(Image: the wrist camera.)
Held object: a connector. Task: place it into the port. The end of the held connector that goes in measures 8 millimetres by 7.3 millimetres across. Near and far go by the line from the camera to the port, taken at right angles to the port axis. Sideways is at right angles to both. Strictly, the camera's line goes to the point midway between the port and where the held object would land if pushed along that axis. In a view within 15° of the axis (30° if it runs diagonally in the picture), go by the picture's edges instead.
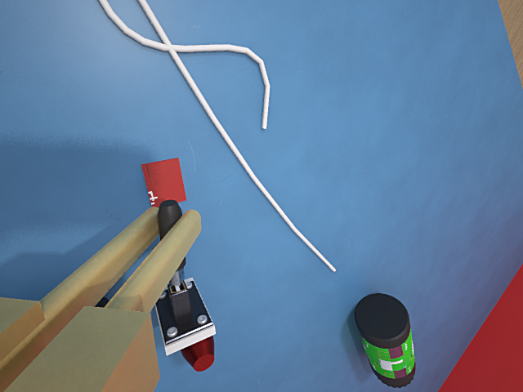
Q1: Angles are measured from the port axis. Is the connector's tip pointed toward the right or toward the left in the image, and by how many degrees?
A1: Toward the left, 4°
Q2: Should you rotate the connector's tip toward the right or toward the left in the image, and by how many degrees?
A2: Toward the right, 4°
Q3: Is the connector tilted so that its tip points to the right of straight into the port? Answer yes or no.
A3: no
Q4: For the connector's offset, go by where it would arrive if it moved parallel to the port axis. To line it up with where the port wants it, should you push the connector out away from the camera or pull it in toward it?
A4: Push out
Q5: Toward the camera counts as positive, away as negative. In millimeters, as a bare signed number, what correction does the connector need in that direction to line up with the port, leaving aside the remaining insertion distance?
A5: -2.5
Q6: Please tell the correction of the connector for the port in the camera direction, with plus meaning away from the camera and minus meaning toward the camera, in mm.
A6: +2.5 mm
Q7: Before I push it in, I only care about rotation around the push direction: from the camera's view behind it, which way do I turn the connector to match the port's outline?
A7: Counterclockwise
